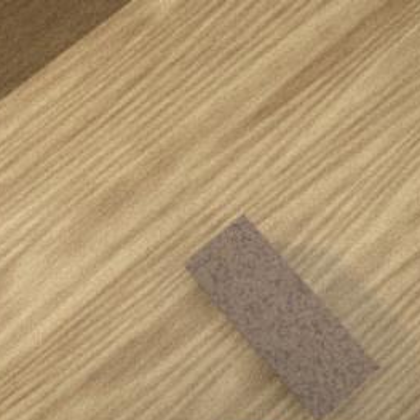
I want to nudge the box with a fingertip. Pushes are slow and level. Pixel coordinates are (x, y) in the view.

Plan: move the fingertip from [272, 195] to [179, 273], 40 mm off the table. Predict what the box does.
It slides, and turns counterclockwise by about 40° (seen from above).
